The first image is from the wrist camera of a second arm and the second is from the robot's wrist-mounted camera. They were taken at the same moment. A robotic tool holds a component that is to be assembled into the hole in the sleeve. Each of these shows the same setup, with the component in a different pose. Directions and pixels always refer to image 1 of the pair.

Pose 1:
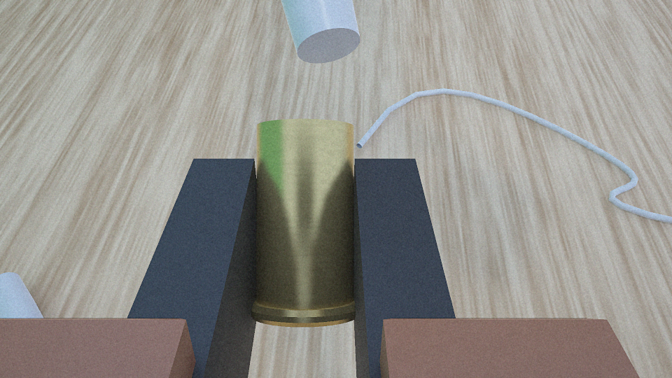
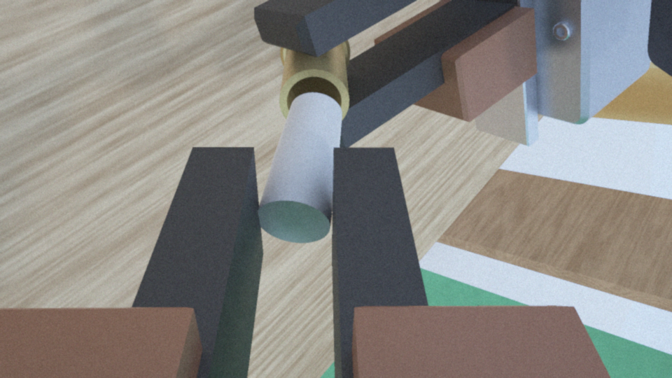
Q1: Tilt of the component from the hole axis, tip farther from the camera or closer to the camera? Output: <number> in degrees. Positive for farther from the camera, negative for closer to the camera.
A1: -13

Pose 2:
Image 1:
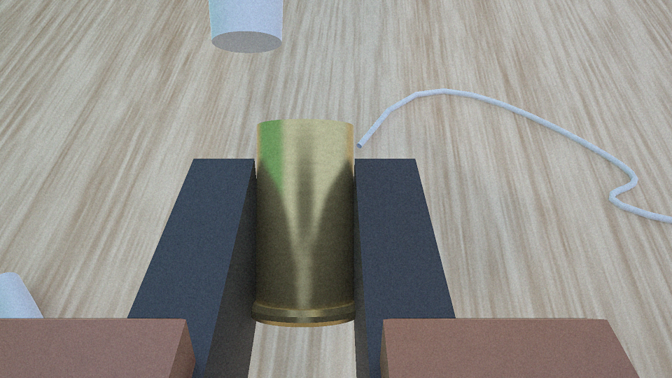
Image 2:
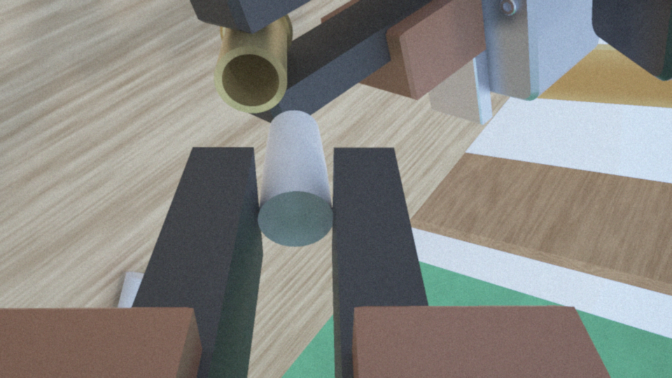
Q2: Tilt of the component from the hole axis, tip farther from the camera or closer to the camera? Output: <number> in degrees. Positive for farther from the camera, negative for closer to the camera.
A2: -1

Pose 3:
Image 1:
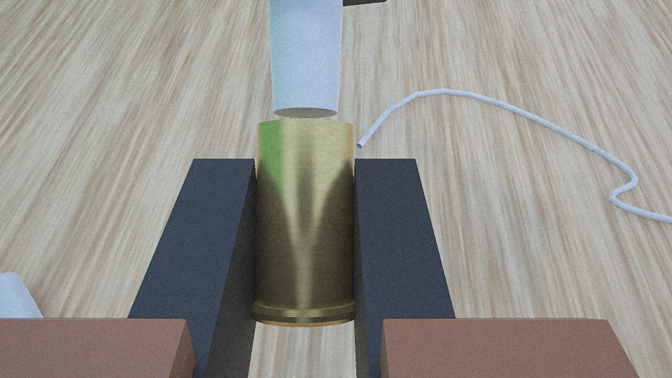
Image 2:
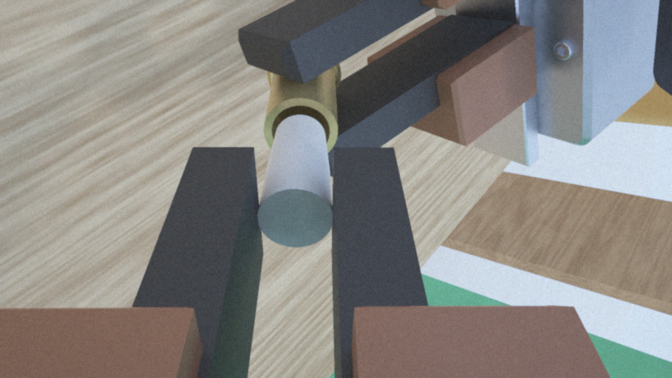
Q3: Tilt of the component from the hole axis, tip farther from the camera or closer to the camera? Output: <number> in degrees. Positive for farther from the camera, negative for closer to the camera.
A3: 0

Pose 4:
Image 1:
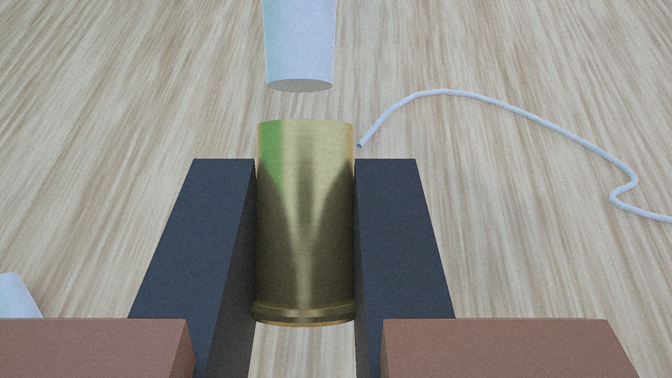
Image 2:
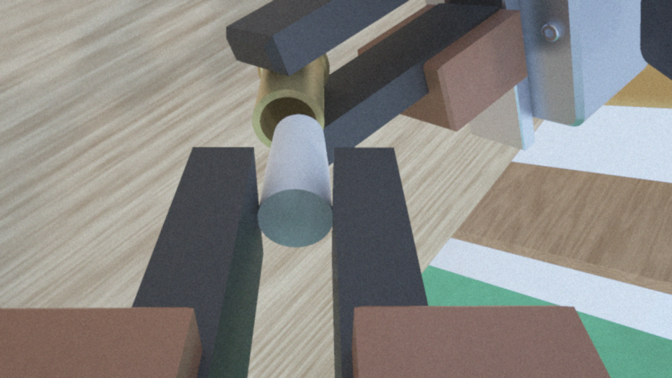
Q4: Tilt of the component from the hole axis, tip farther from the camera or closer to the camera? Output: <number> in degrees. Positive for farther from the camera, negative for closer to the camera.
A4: 1

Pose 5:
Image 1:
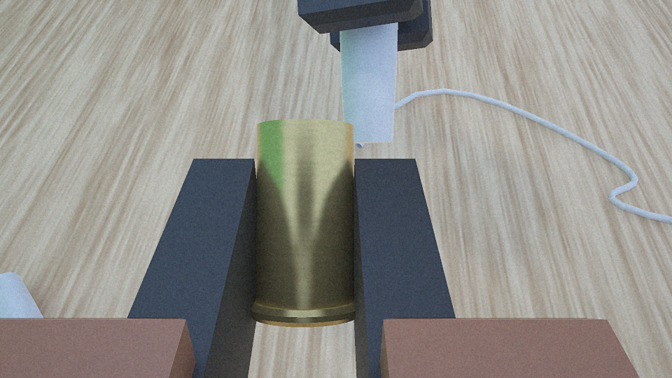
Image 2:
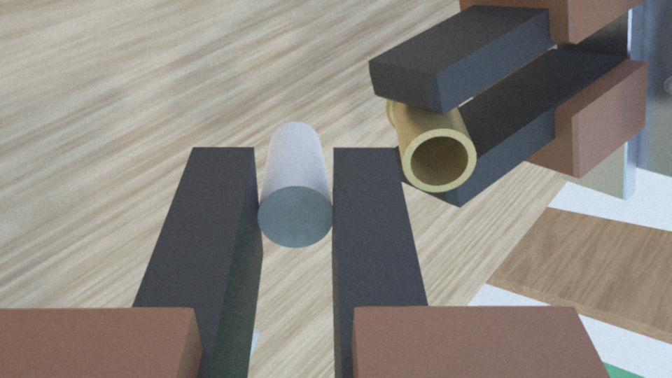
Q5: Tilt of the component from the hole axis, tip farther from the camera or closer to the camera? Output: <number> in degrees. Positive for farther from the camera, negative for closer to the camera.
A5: 5
